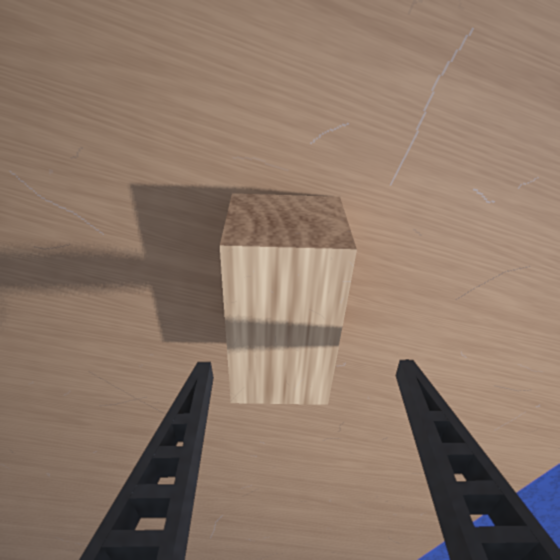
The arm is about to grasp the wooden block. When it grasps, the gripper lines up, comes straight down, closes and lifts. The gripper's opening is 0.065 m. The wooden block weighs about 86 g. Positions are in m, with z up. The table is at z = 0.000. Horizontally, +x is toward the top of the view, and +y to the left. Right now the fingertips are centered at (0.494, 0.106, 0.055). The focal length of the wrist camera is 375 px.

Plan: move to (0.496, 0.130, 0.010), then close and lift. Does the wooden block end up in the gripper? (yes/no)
no

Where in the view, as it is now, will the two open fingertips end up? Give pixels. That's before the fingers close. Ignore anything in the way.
(172, 288) and (318, 286)
